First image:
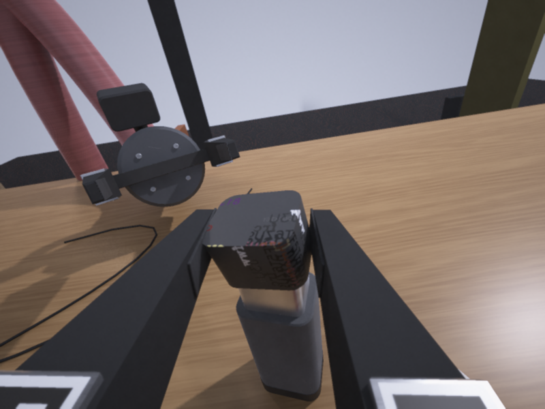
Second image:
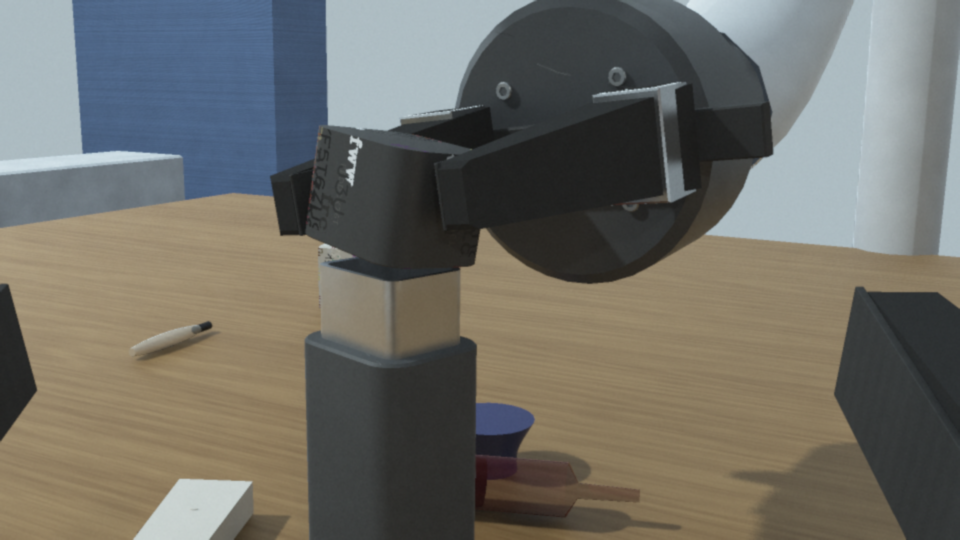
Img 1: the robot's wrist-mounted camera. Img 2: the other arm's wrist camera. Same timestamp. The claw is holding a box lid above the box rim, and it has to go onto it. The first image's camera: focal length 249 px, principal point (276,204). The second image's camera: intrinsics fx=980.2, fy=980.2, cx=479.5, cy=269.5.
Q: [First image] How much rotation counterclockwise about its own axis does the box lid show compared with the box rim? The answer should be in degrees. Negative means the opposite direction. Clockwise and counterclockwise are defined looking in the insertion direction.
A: 0.1
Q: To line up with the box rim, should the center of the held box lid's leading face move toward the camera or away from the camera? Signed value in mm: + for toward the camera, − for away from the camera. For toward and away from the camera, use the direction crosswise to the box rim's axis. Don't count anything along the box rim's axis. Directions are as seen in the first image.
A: 0.0
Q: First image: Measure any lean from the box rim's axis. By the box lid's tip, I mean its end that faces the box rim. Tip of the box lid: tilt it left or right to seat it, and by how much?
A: Left by 8.2°
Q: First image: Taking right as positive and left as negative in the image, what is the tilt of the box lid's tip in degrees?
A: 8.2°
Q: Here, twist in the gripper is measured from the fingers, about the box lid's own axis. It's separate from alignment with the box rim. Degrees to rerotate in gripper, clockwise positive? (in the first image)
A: -11.7°
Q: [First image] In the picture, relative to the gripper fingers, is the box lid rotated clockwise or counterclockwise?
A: It's rotated clockwise.
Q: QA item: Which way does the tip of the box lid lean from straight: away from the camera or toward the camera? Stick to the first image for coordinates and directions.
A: The tip leans 3.0° away from the camera.
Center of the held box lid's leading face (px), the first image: (270,259)
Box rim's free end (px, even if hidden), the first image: (272,266)
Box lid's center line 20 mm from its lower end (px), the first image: (254,221)
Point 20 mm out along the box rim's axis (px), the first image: (264,226)
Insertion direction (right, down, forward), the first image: [0.14, 0.83, 0.53]
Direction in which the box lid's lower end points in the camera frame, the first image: [0.26, 0.77, 0.58]
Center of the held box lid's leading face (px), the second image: (389,248)
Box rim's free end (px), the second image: (389,266)
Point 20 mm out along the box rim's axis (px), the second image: (389,170)
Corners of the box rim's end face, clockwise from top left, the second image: (314,263), (388,252), (466,269), (390,282)
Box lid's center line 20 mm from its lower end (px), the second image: (403,153)
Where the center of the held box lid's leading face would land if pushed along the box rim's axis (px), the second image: (389,266)
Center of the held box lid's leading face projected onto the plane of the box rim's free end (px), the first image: (272,266)
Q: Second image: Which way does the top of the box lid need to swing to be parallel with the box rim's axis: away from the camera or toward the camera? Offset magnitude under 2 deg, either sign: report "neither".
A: neither
